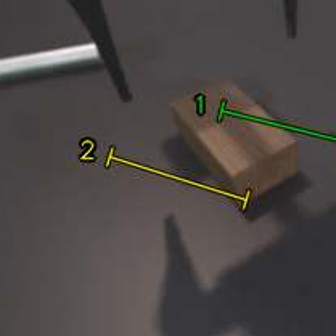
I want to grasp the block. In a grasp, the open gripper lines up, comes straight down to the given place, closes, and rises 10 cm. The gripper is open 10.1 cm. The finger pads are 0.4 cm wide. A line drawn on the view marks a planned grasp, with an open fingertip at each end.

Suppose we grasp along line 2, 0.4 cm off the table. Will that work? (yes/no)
no
